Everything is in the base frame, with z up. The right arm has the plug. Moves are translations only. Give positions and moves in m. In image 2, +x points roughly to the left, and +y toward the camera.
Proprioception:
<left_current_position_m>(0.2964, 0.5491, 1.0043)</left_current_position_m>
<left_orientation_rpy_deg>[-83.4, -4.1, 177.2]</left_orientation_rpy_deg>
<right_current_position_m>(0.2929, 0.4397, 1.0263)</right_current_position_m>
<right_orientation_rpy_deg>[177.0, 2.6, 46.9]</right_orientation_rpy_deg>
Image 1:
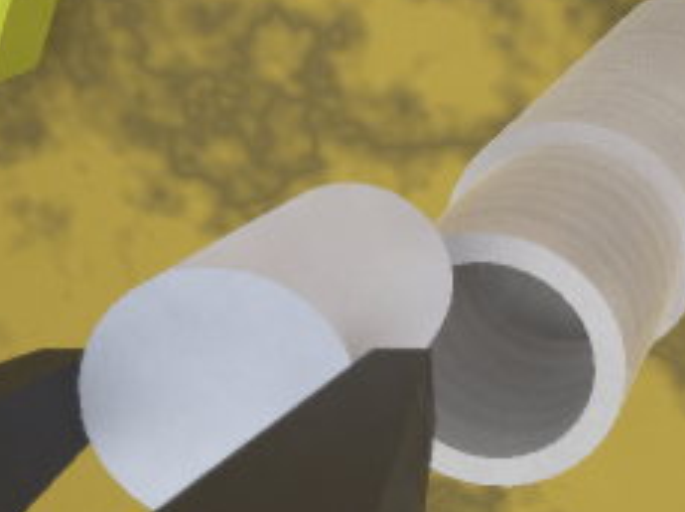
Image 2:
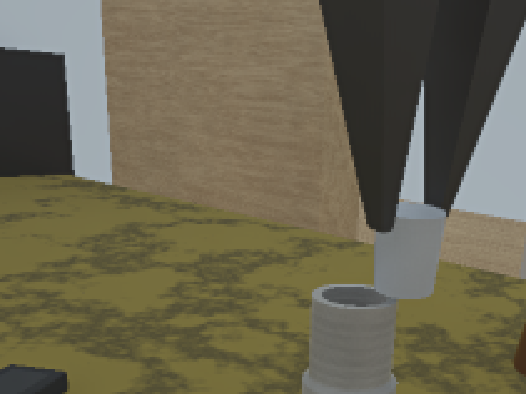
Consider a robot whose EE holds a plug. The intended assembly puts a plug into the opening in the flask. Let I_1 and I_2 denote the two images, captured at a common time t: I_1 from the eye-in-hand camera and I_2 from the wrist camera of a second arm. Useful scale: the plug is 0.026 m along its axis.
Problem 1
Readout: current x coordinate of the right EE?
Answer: 0.2929 m
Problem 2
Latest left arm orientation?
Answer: [-83.4, -4.1, 177.2]
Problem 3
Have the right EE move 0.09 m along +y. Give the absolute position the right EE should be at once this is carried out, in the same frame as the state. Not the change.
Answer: (0.2929, 0.5297, 1.0263)
